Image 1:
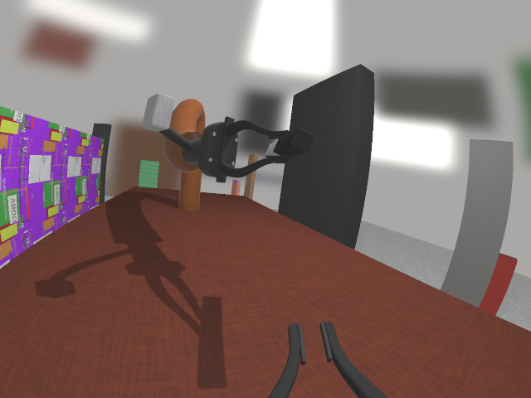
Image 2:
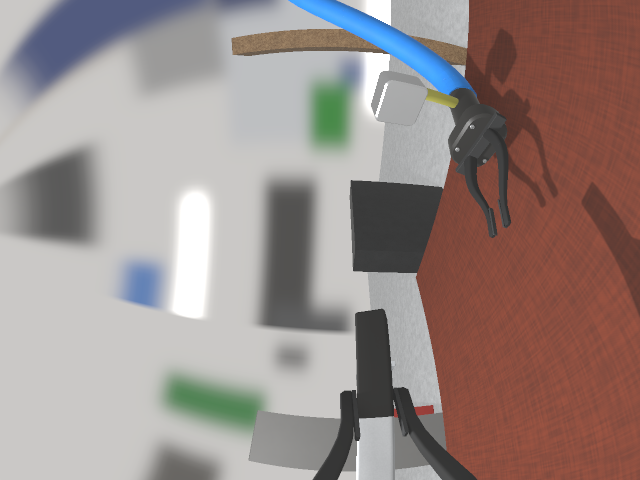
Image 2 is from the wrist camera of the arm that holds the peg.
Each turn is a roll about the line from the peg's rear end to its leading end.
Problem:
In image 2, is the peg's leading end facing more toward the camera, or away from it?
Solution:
away
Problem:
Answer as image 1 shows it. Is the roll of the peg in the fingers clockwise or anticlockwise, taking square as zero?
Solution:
clockwise
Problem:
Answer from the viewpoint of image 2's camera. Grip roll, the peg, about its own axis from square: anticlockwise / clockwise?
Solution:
anticlockwise
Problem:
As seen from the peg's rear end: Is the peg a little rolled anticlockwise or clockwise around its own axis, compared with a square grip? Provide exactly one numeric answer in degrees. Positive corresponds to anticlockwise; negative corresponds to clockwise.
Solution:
18.4
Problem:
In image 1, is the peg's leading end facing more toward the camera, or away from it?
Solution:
toward
